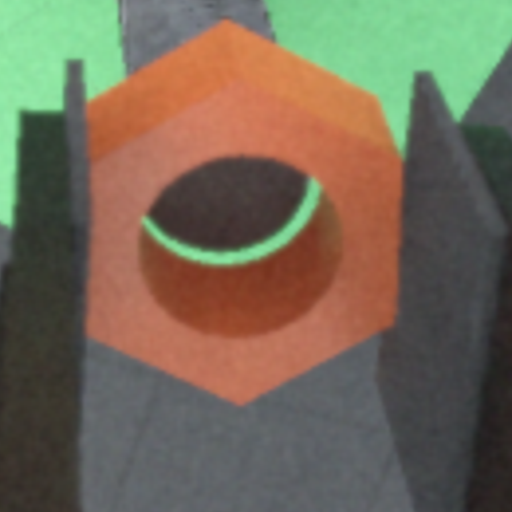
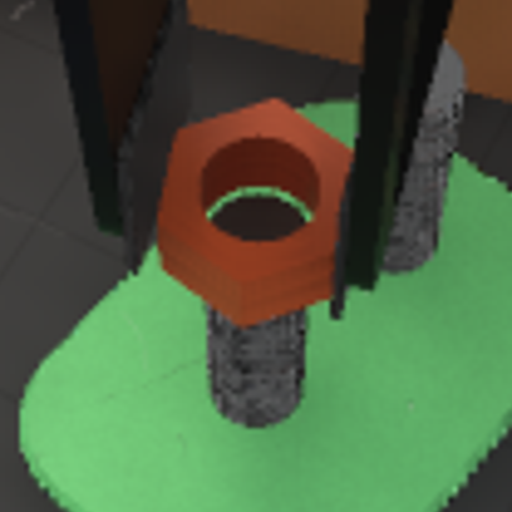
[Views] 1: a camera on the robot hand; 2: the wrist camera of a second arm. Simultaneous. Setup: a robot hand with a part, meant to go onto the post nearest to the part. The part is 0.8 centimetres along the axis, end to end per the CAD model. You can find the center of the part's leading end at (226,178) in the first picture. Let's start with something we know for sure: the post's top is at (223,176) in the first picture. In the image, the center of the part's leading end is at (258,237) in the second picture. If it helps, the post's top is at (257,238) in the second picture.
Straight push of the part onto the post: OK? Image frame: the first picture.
Yes. It's lined up and straight, so push it straight on.
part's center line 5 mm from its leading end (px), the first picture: (234,218)
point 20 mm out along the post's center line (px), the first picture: (260,360)
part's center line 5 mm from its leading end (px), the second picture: (259,209)
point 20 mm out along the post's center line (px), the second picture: (258,115)
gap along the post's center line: 0.2 mm
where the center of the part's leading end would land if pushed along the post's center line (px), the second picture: (258,238)
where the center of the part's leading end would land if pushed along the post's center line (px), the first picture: (226,177)
